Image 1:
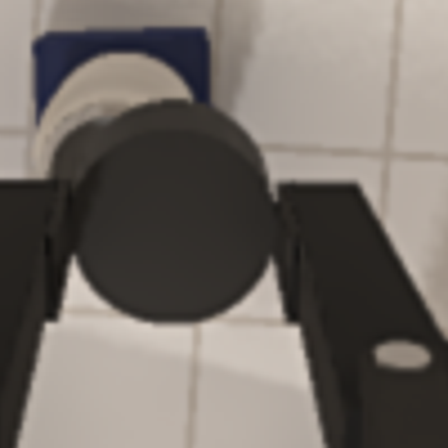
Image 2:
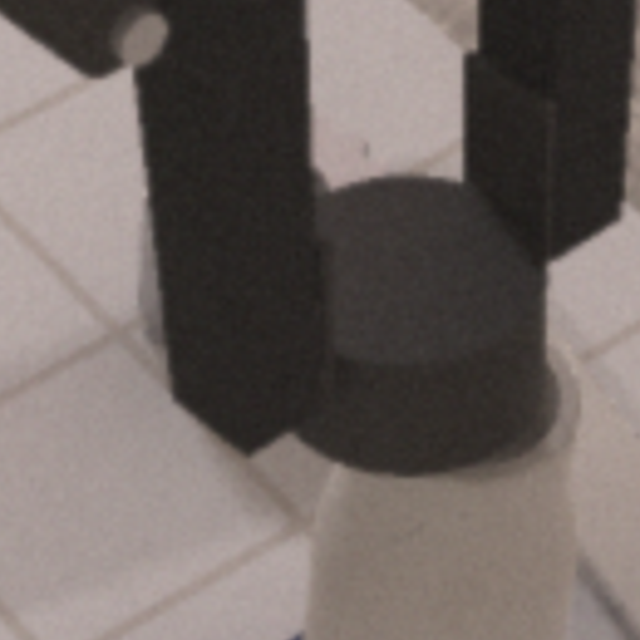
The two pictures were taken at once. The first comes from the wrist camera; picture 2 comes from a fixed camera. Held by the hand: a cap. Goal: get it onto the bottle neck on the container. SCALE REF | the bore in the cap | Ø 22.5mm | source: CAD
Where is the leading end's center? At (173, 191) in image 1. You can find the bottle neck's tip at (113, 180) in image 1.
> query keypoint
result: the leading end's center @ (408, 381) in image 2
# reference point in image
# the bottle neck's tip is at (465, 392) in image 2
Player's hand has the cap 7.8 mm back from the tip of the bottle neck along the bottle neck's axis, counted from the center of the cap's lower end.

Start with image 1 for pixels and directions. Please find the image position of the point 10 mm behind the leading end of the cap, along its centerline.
(172, 217)
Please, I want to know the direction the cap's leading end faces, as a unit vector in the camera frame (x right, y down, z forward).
[-0.01, -0.24, 0.97]
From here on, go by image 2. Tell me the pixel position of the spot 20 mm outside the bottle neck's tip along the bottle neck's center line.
(484, 251)
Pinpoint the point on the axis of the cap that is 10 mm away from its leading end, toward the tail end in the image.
(406, 301)
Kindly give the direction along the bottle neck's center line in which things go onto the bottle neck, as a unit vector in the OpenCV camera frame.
[-0.04, 0.63, 0.77]
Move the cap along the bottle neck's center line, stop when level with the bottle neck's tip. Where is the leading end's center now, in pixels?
(401, 435)
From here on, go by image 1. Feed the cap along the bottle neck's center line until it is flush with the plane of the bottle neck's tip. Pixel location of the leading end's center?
(172, 180)
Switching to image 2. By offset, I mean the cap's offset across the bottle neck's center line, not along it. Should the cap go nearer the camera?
No
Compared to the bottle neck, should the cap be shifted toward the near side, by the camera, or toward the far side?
Toward the far side, 6.1 mm.
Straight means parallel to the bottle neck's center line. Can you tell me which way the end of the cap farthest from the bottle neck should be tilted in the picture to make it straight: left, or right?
Right
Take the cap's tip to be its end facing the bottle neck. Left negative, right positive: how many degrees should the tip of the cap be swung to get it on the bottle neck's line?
-6°
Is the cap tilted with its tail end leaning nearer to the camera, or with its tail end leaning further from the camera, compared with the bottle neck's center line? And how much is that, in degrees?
Further, 6°
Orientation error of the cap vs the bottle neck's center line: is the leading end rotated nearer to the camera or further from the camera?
Nearer
